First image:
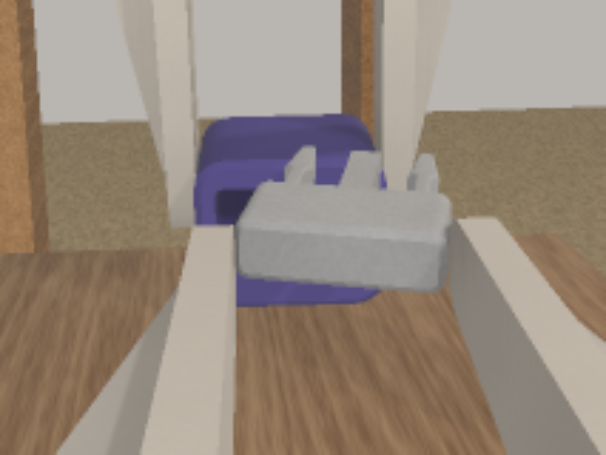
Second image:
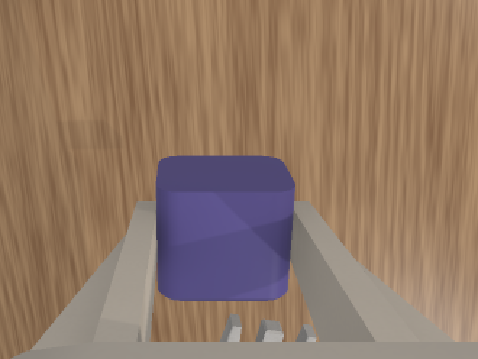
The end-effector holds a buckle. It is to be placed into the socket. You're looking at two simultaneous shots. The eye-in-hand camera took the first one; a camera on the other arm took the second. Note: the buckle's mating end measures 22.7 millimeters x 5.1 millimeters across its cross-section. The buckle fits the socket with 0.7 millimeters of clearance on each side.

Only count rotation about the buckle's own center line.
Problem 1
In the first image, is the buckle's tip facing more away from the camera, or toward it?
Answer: away
